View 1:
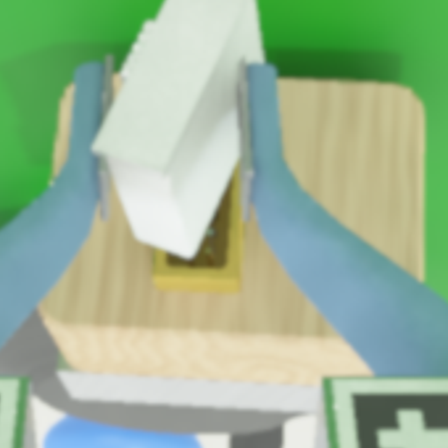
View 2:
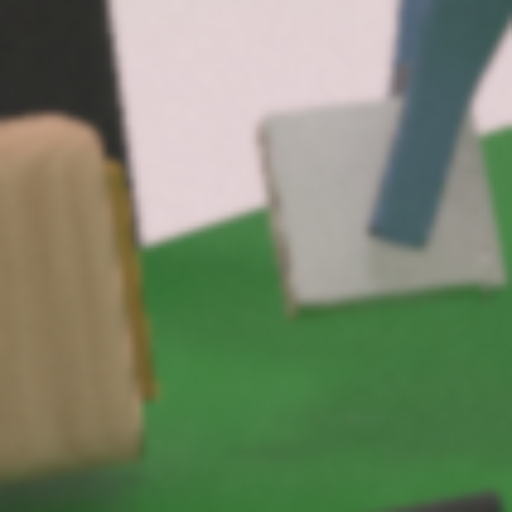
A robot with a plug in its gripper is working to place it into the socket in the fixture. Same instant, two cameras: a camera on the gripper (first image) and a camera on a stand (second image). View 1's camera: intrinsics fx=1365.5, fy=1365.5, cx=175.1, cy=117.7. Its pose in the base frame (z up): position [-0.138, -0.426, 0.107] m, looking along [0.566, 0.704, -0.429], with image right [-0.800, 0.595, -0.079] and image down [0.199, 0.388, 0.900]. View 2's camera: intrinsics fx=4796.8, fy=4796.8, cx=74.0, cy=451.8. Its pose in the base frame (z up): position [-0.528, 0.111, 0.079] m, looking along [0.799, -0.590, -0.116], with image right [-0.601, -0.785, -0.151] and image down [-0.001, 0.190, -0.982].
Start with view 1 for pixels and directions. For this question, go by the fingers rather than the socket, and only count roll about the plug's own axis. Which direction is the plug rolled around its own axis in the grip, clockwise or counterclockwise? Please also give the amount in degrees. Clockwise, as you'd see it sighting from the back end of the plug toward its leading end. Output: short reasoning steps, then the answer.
Across its leading end, its midline runs from (174, 152) to (231, 172)
Square in the fingers, that would run from (172, 164) to (234, 160)
So it's rolled about 24° clockwise
So: Clockwise, 24 deg
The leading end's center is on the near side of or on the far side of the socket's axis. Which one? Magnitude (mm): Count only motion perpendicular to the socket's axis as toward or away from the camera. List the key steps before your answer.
View 1: leading end at (203, 162), socket at (202, 181)
View 2: leading end at (275, 217), socket at (136, 279)
Let g be the gap along the axis, d the offset away from view 1's camera, and s the offset to the right in view 1
s ≈ 0.5 mm
In view 1 it looks 2.5 mm out along the axis: 0.4 g + 0.92 d = 2.5
In view 2 it looks 19.6 mm out along the axis: 1.0 g - 0.03 d + 0.09 s = 19.6
Solving: g = 19.4 mm, d = -5.7 mm
So: Near side, 5.7 mm
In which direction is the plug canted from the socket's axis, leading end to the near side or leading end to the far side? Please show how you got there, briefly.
Leading end at (203, 162)
20 mm back along its center line: (185, 91)
If it were straight, that would be at (192, 96)
The difference has a component of 5.7 px to the far side
At about 7.24 px/mm, that's 5.7 / 7.24 = 0.8 mm
Its back end leans asin(0.8 / 20) = 2° that way, so its leading end points to the near side
So: Near side
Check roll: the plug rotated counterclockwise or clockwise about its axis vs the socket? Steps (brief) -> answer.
Across its leading end, its midline runs from (174, 152) to (231, 172)
Matched to the socket, that would run from (172, 161) to (234, 162)
So it's rolled about 19° clockwise
So: Clockwise
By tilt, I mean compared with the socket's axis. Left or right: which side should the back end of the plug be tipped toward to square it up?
Right
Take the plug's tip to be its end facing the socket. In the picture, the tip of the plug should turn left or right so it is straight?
left
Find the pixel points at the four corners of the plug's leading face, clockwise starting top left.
(213, 71), (269, 89), (192, 259), (133, 237)
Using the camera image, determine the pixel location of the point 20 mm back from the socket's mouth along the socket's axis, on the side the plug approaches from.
(192, 124)
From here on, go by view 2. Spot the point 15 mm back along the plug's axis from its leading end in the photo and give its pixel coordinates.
(385, 202)
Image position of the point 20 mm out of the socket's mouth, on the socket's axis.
(283, 256)
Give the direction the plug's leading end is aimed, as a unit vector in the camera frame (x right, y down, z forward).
[-0.98, 0.14, -0.13]
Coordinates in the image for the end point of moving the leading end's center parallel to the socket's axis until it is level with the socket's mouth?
(131, 240)
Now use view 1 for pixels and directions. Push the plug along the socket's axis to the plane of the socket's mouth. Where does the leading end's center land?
(211, 215)
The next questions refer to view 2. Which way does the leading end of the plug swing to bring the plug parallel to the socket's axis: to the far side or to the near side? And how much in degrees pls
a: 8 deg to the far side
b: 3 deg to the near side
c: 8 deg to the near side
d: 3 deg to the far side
d
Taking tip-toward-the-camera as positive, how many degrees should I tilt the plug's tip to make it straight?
-3 degrees
